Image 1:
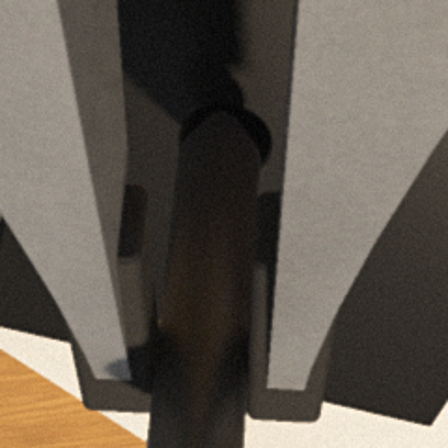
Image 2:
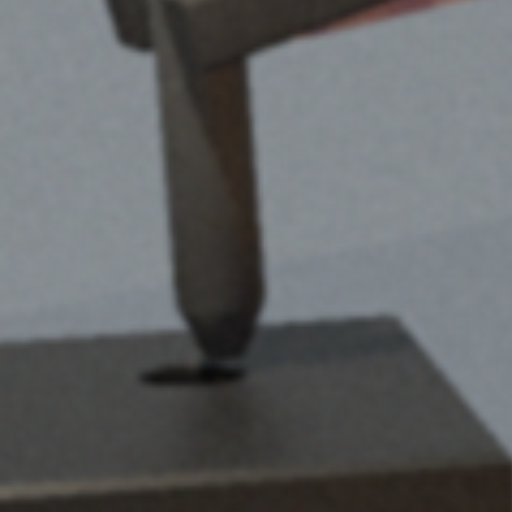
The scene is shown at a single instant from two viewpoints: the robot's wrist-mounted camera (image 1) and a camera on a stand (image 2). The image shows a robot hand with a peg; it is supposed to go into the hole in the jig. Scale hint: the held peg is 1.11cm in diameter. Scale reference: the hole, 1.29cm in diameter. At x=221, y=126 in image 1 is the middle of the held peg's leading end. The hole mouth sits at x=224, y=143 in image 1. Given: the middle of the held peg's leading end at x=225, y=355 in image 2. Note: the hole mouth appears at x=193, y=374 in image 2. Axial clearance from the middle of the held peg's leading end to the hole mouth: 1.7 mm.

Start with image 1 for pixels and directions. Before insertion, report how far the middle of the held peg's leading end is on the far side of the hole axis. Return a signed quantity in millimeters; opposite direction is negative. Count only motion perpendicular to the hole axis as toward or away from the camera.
-4.3
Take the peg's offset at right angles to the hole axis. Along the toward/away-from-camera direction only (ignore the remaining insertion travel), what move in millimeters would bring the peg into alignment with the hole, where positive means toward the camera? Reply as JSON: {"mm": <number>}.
{"mm": -4.3}
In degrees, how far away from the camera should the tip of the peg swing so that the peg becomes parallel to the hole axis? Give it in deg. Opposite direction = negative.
+2
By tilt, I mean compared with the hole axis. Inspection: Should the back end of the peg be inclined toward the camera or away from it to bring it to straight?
The back end should be inclined 2° toward the camera.
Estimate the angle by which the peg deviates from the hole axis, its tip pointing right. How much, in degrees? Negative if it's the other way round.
-1
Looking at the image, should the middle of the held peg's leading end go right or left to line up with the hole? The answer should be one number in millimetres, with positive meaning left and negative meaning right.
-0.7
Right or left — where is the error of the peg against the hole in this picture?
Left
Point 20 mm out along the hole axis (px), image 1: x=215, y=240
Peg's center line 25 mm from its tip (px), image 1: x=211, y=256
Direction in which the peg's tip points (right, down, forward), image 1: [0.08, -0.81, 0.58]
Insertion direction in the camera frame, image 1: [0.09, -0.78, 0.61]
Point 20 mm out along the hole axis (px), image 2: x=185, y=209
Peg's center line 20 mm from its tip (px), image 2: x=211, y=191
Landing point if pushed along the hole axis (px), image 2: x=226, y=369
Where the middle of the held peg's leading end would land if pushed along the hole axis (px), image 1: x=222, y=118
